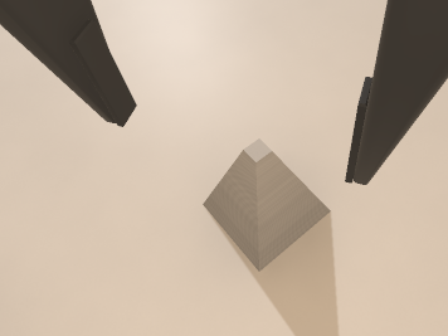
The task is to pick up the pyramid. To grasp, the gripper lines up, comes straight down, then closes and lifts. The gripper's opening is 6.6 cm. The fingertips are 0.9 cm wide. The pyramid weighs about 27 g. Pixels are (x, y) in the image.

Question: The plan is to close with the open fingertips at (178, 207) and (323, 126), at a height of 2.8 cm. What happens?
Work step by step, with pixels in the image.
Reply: Way in: clear.
The fingers overlap it by 1.9 cm from their tips.
Width at the pads: 2.0 cm
Once gripped, the pads press on it about 20° from head-on.
Weight: about 27 g
Center of mass: (264, 193), 0.6 cm horizontally from the middle of where it's gripped
The pads can hold that.
Answer: It's held firmly, and lifts cleanly.
